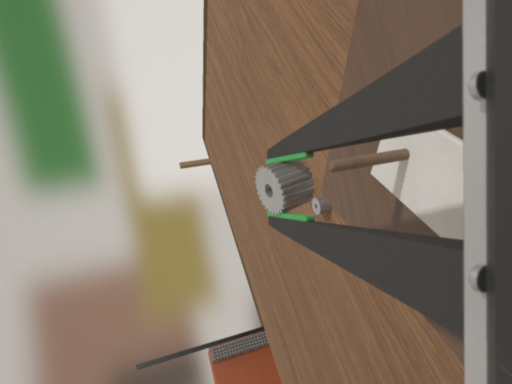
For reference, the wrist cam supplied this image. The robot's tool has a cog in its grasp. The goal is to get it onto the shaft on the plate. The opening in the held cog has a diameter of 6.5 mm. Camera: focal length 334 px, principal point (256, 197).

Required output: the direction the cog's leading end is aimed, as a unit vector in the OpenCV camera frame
[0.84, -0.31, 0.44]
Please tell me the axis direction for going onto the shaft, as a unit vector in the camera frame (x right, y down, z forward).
[0.94, -0.17, 0.29]
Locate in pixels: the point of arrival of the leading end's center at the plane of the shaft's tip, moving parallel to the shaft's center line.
(329, 174)
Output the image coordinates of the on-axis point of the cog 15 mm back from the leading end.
(272, 189)
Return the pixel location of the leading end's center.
(298, 180)
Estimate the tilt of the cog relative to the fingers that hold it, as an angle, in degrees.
86.3 degrees
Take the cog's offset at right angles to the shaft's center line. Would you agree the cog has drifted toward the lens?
No
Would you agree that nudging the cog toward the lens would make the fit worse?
No
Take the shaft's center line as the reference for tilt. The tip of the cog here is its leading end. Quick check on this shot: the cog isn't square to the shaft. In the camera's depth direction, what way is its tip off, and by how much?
Away from the camera, 9.9°
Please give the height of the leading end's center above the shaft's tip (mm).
16.0 mm
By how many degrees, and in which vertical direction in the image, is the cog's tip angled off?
8.3° up
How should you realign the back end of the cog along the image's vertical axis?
Tilt it up
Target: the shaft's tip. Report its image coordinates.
(331, 166)
